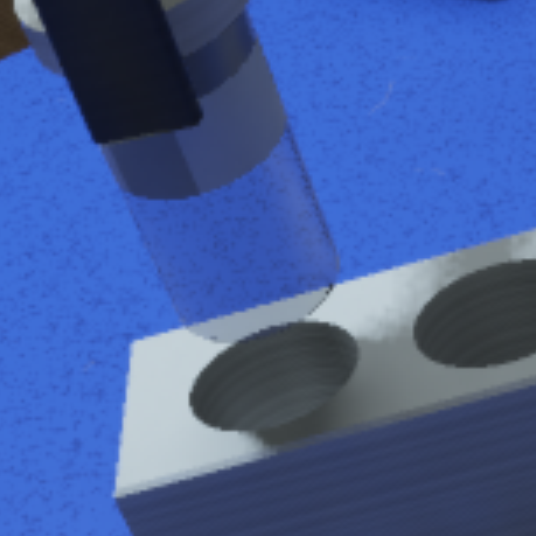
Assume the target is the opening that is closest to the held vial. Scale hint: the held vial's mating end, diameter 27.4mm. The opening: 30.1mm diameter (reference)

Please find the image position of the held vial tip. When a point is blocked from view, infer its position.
(259, 287)

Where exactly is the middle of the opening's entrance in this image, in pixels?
(273, 374)

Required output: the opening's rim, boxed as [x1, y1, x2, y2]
[189, 321, 358, 431]

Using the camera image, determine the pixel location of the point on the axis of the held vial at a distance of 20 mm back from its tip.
(219, 190)

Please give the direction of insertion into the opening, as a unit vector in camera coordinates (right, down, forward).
[0.28, 0.78, 0.56]

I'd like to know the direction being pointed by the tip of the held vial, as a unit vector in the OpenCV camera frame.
[0.26, 0.70, 0.67]

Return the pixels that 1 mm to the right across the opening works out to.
6.0

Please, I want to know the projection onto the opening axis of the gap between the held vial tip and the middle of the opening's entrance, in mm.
19.5

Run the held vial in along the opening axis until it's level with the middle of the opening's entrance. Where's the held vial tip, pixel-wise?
(297, 382)

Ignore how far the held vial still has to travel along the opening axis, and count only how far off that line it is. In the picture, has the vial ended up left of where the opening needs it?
No

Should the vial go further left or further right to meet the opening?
left

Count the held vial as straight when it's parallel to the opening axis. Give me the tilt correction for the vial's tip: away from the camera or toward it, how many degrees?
Toward the camera, 8°

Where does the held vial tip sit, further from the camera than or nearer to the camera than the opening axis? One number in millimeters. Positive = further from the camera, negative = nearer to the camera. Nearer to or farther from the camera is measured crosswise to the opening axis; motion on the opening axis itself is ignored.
-5.1

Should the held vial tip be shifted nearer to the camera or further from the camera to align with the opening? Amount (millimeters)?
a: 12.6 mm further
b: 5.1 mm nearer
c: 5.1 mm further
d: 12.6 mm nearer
c
